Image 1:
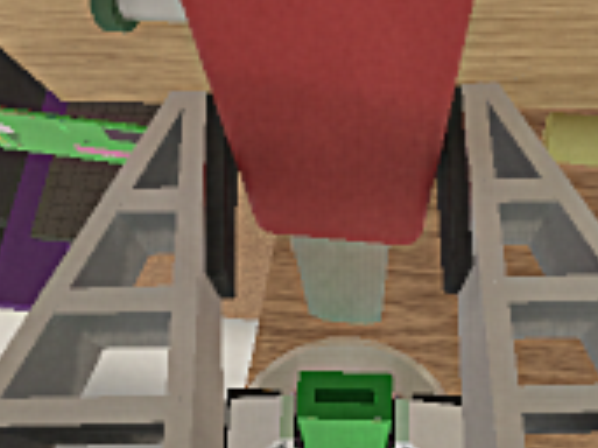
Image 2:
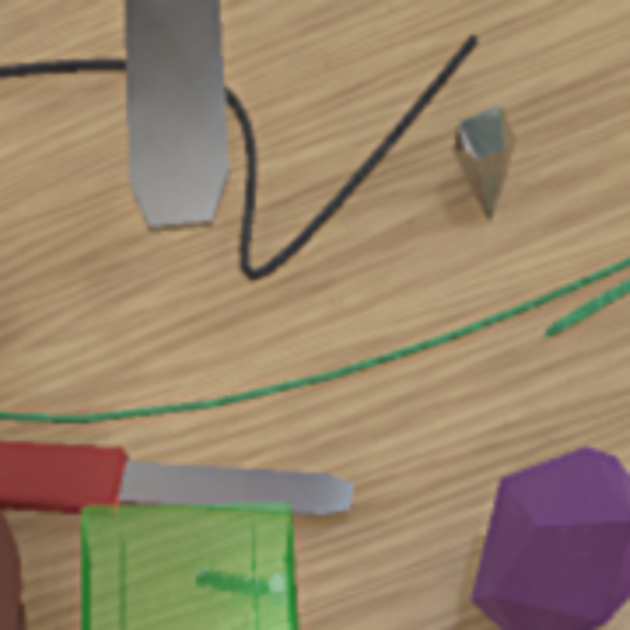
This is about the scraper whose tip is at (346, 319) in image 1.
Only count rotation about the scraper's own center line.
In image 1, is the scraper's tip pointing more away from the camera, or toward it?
away
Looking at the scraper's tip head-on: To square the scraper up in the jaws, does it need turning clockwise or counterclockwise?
clockwise
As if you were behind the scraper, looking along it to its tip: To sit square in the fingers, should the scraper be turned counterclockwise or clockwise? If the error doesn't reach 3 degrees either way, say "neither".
counterclockwise
